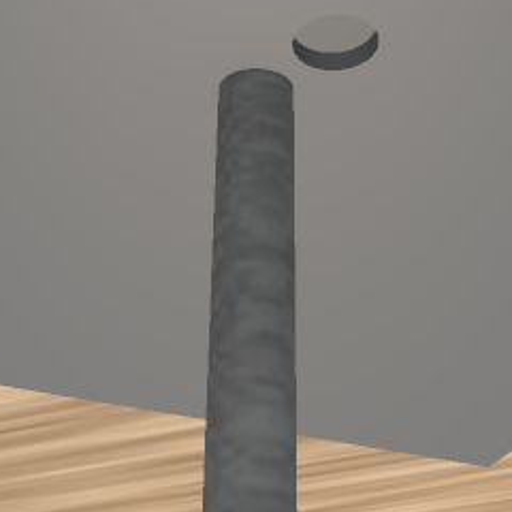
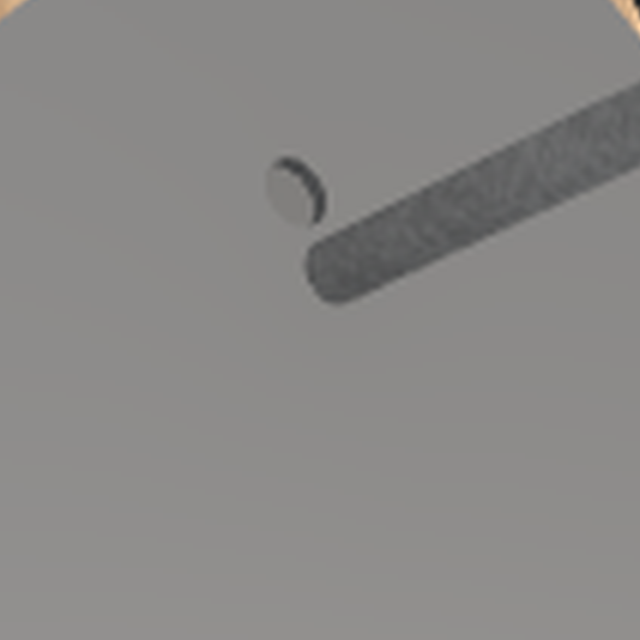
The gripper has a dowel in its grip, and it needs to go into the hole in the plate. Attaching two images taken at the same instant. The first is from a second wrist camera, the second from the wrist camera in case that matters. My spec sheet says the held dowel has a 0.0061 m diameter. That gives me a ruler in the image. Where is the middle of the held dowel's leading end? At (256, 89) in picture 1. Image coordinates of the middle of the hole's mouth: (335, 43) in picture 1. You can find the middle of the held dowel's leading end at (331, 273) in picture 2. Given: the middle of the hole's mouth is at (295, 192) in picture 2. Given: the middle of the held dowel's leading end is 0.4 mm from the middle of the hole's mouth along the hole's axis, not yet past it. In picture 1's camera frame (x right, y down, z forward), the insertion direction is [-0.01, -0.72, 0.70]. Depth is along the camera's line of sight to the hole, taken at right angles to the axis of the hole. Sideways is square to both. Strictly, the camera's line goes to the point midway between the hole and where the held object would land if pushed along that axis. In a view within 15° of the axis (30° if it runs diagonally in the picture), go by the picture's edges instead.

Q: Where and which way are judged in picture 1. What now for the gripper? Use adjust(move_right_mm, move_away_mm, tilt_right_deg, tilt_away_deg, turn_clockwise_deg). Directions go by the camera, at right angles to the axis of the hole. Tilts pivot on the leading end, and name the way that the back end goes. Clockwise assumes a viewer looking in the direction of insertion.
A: adjust(6.5, -4.8, 2, -5, 0)
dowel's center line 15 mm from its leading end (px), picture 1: (253, 262)
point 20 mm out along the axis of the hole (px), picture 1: (356, 272)
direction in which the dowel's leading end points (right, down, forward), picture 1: [0.02, -0.77, 0.63]
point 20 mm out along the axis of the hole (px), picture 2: (436, 92)
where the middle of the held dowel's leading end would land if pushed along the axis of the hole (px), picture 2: (328, 274)
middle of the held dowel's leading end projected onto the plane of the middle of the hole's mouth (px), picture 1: (256, 85)
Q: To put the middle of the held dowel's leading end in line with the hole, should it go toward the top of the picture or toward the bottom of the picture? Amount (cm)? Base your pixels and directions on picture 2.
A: 0.77 cm up
